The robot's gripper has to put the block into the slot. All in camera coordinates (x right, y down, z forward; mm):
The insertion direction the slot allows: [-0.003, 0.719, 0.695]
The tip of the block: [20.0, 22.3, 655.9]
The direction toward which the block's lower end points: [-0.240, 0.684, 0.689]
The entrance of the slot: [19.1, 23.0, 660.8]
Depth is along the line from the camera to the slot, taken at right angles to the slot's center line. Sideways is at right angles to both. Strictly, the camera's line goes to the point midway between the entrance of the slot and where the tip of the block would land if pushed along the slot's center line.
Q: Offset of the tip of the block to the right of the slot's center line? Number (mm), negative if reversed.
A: 1.0
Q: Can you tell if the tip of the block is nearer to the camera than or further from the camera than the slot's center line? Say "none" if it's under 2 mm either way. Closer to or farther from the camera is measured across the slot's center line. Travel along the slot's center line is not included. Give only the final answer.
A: nearer
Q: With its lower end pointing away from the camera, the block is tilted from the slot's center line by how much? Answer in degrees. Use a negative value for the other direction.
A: 1
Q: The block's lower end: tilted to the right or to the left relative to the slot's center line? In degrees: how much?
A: 14° left
